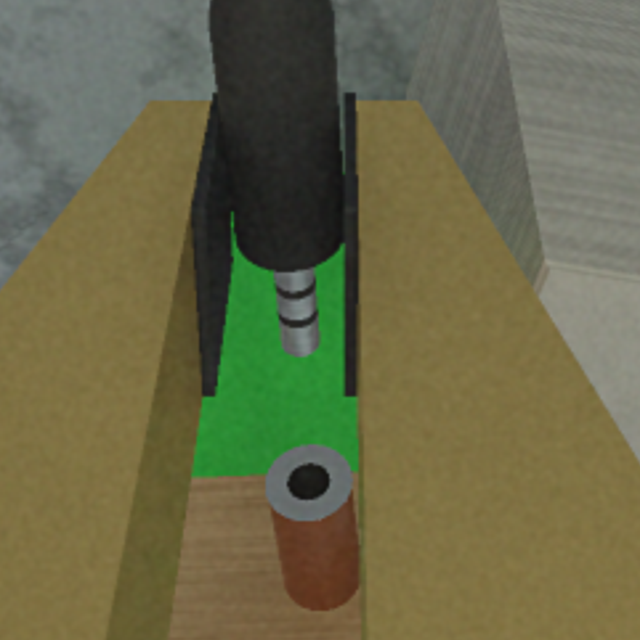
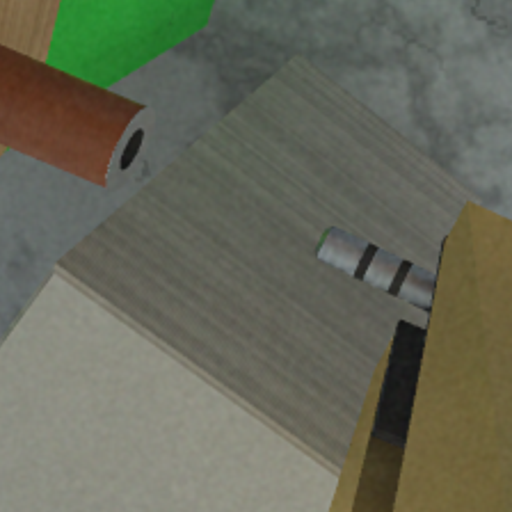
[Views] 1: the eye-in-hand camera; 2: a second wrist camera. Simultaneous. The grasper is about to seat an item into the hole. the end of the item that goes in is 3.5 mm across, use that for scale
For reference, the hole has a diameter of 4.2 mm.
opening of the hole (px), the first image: [308, 482]
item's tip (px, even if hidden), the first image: [300, 345]
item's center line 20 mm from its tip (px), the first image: [285, 177]
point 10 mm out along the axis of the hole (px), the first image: [298, 414]
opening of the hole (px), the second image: [131, 149]
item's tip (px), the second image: [320, 240]
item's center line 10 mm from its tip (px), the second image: [417, 286]
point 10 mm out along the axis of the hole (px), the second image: [232, 192]
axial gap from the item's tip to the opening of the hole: 19 mm
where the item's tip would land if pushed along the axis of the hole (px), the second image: [128, 159]
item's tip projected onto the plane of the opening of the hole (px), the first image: [320, 480]
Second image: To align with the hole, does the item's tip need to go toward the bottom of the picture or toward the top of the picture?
up
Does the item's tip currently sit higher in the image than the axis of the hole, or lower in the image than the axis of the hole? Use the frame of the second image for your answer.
lower
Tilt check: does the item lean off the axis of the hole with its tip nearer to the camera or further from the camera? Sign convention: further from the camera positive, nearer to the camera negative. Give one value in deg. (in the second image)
0
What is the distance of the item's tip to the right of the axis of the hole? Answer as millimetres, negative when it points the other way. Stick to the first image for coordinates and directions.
1
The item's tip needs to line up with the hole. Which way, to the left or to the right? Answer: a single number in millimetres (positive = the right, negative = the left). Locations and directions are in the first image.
-1
